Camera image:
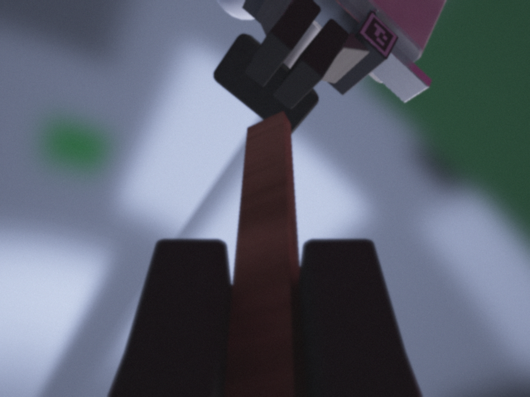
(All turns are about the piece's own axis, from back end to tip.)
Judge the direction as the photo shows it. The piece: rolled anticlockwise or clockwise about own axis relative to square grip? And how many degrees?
Anticlockwise, 28°
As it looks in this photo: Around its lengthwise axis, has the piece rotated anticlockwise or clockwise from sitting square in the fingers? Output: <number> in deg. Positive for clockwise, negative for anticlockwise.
-28
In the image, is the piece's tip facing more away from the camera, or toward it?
Away
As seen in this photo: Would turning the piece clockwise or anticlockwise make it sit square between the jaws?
Clockwise
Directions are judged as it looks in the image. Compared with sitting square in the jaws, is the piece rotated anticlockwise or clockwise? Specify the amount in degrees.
Anticlockwise, 28°
